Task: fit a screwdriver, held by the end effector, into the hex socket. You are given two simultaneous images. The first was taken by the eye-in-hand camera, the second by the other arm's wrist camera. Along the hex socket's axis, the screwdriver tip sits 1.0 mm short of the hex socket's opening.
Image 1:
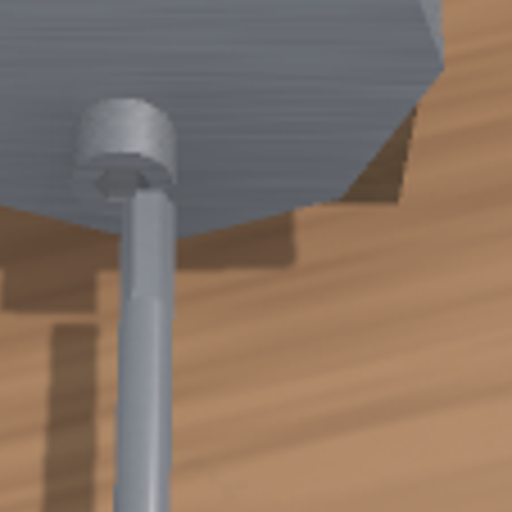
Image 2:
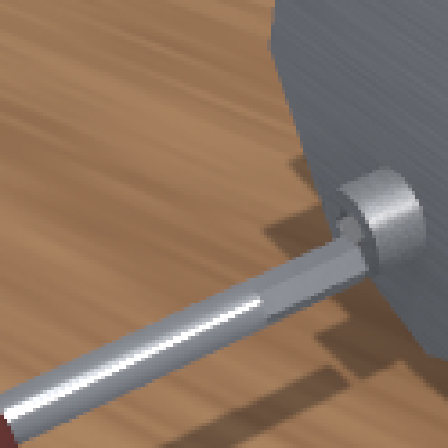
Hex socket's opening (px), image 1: (122, 185)
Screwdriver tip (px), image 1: (148, 202)
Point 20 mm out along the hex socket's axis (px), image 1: (118, 410)
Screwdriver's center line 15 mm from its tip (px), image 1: (145, 369)
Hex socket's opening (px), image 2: (351, 234)
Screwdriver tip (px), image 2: (356, 257)
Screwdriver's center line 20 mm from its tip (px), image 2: (143, 356)
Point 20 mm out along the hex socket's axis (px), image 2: (142, 331)
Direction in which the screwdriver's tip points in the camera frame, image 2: [0.80, -0.45, 0.40]
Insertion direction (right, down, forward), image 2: [0.79, -0.46, 0.41]
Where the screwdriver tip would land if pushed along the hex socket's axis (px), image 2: (366, 252)
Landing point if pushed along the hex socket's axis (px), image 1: (148, 191)
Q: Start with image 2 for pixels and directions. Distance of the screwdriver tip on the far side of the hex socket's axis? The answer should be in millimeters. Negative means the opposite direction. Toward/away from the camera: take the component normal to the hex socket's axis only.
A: -1.1
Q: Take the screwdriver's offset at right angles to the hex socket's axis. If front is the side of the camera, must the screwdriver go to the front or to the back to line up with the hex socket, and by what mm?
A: To the back, 1.1 mm.
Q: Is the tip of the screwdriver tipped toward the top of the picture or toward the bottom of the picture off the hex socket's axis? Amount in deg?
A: 0°
